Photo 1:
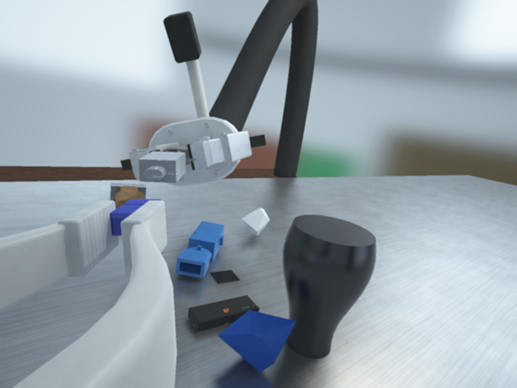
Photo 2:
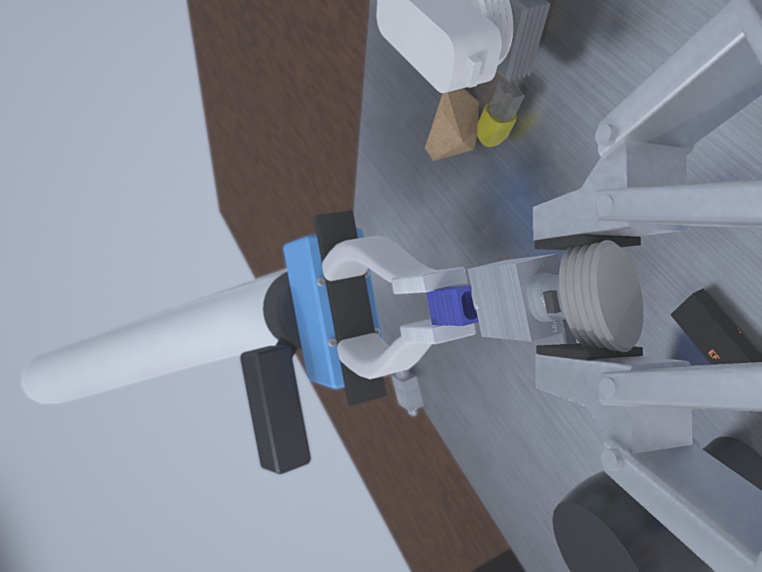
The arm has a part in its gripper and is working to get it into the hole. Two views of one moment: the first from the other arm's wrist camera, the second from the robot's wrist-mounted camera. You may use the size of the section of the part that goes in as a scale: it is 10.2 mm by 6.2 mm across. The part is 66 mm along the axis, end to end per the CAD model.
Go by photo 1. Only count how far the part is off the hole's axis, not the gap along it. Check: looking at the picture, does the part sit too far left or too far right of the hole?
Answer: Too far left

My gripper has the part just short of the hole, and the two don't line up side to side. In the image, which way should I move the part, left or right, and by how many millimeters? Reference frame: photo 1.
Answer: Right, 4.4 mm

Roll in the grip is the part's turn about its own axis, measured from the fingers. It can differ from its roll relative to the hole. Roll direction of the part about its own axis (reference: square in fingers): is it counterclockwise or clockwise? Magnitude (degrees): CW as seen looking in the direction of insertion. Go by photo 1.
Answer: 12° counterclockwise

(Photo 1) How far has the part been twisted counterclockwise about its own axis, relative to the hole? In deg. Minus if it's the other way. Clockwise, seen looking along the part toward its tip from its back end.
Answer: 2

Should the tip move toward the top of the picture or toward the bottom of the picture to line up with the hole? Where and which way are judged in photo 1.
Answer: Down

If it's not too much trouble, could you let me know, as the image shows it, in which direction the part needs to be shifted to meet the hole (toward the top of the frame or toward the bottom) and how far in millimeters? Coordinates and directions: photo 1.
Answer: Toward the bottom of the frame, 12.2 mm

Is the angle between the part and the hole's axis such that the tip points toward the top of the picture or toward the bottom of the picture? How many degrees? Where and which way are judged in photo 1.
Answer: 4° down

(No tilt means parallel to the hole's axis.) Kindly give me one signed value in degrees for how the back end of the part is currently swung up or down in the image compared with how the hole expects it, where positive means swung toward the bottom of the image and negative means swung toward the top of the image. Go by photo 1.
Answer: -4°
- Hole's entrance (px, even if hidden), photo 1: [146, 208]
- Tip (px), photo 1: [153, 174]
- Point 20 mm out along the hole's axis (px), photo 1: [158, 198]
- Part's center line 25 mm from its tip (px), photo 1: [165, 165]
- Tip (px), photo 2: [480, 298]
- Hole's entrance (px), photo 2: [470, 305]
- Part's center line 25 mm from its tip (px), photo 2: [522, 297]
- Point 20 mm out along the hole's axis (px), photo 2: [501, 304]
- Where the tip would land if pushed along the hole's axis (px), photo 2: [439, 299]
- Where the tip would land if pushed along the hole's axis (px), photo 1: [135, 183]

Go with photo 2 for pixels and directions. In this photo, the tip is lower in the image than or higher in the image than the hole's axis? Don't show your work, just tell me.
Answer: Higher

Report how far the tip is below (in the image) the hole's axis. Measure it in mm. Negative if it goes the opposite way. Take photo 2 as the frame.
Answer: -2.3
